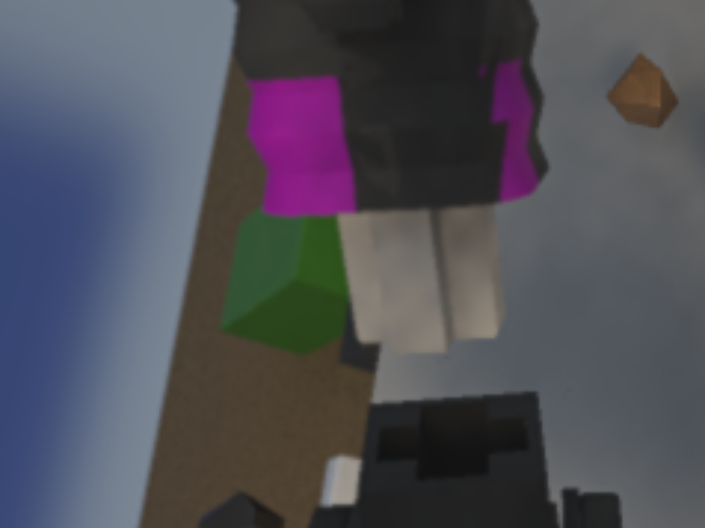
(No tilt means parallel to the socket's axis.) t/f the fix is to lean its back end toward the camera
true
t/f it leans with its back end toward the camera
false
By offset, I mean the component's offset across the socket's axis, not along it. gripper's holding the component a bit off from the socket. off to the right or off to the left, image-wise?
to the left
